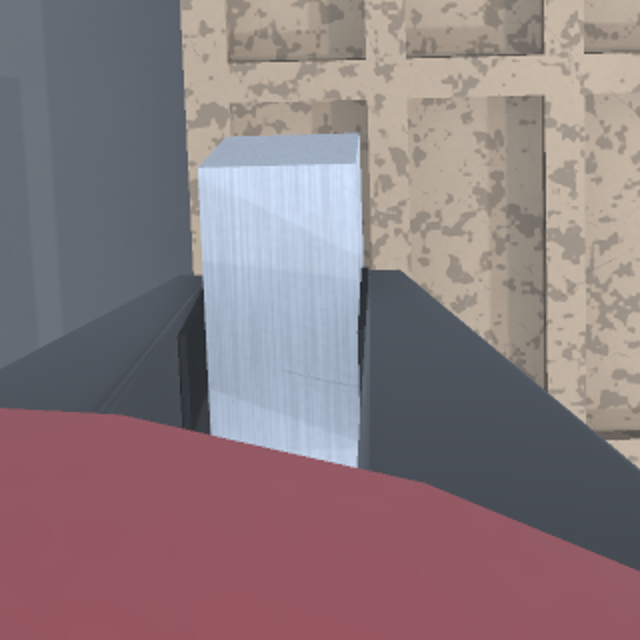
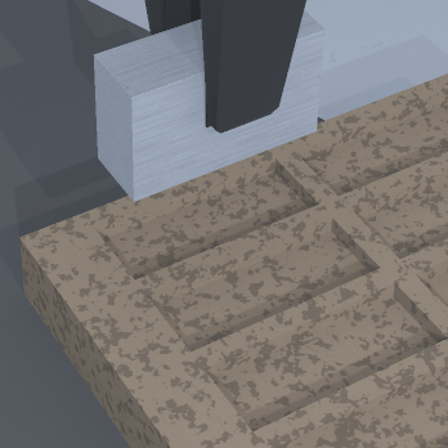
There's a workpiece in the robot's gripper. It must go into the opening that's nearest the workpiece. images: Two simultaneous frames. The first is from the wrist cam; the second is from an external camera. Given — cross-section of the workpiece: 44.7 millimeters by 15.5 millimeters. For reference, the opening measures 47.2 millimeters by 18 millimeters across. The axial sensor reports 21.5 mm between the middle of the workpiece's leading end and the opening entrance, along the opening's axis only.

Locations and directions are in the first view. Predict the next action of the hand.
It's lined up and straight, so push it straight in.

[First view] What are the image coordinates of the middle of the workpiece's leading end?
(299, 321)

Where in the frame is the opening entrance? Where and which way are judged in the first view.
(304, 278)

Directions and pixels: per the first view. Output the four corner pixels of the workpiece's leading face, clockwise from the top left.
(226, 136), (359, 133), (370, 499), (243, 502)

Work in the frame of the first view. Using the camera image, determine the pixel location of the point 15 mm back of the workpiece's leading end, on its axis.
(292, 354)

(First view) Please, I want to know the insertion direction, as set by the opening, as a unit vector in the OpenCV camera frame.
[-0.01, -0.17, 0.99]

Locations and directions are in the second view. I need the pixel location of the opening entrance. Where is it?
(208, 216)

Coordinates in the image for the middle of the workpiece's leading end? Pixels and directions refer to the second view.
(208, 144)

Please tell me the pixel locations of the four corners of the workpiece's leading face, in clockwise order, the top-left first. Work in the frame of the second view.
(98, 158), (277, 92), (316, 131), (133, 202)

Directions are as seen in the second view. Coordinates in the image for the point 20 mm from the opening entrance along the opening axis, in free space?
(210, 147)

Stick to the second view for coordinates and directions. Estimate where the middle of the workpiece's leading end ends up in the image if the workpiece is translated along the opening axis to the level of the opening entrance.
(206, 218)

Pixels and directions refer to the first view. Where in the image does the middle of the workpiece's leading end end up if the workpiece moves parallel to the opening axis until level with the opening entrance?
(308, 284)

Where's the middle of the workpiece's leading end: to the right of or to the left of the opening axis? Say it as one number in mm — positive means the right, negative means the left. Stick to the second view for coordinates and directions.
-0.4
